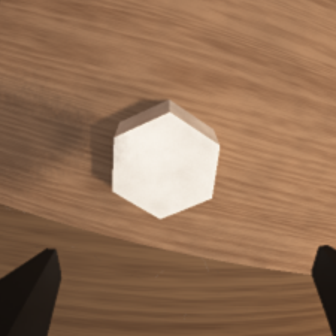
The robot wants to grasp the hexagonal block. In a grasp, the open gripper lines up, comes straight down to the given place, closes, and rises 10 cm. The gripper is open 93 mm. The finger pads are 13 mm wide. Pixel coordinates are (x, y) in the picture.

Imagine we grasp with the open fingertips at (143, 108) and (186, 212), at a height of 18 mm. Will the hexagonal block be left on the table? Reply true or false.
false
